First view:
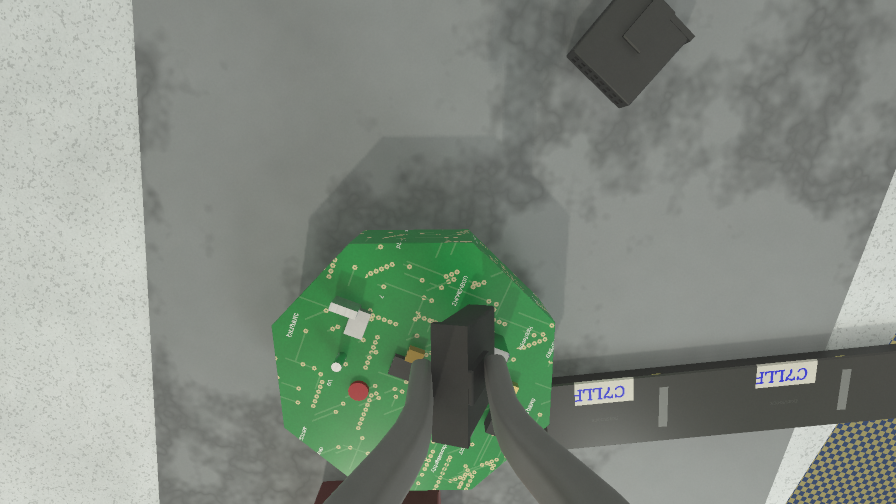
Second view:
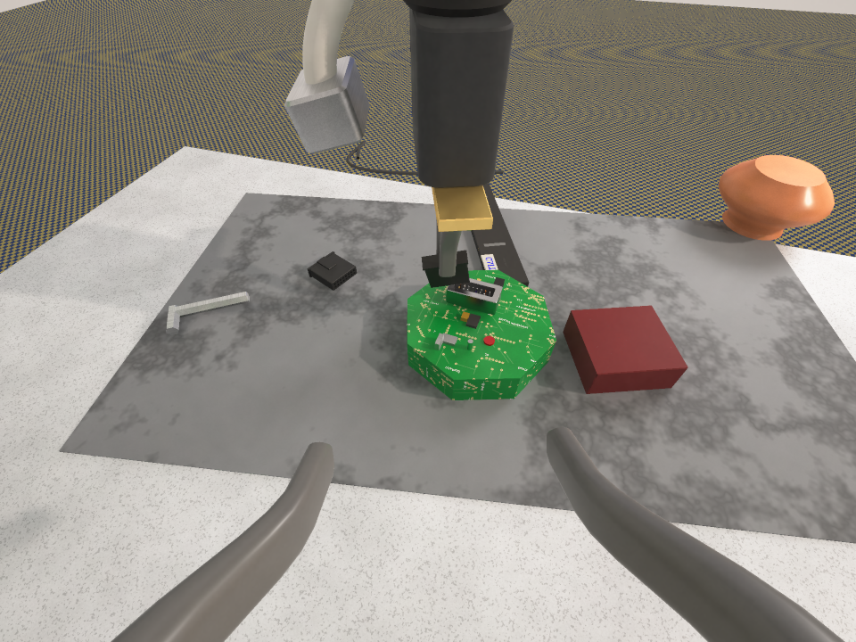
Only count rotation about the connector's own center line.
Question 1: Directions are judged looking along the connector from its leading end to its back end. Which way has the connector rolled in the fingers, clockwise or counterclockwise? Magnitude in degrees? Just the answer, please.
counterclockwise, 3 degrees
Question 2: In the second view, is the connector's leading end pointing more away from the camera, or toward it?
away
